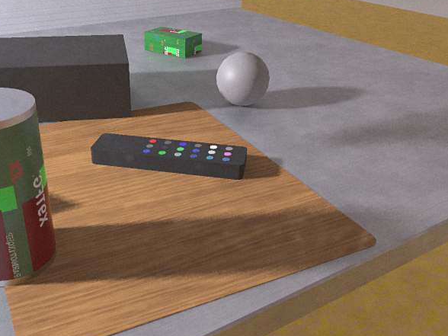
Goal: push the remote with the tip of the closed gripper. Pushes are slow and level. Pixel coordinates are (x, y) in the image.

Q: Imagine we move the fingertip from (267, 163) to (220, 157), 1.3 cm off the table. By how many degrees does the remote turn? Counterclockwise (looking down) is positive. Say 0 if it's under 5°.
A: 0
